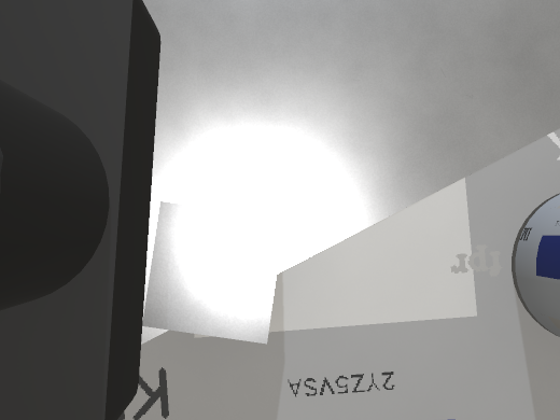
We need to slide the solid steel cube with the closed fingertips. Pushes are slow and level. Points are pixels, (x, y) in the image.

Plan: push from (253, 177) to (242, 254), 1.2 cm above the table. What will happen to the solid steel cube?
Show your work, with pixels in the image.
In the image, it goes mostly down.
The center of mass is at (218, 268).
The push's line passes right of the center of mass.
Pushing down, right of the center of mass, turns it clockwise.
Answer: It slides, and turns clockwise by about 15° (seen from above).
